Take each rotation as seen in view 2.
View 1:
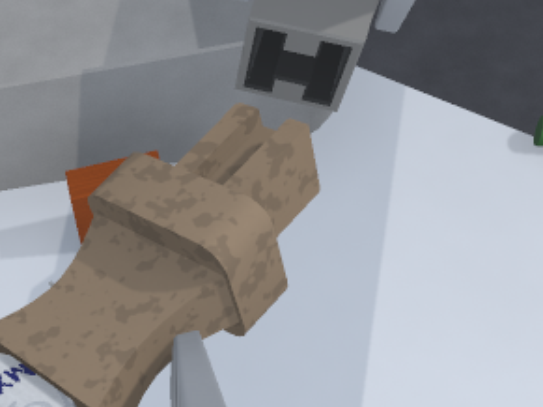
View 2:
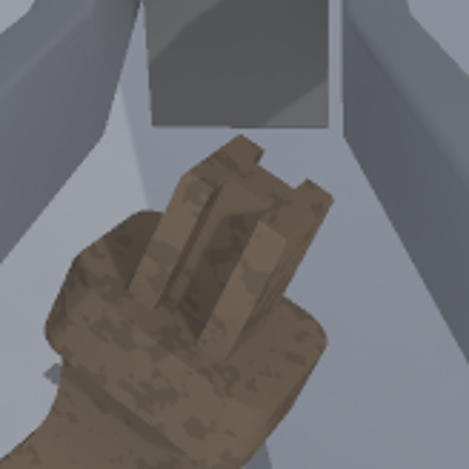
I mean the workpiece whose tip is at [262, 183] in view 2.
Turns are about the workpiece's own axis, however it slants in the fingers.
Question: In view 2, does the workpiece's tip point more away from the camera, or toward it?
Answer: Toward
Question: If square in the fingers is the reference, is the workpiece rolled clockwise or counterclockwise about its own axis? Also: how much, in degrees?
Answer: Clockwise, 24°
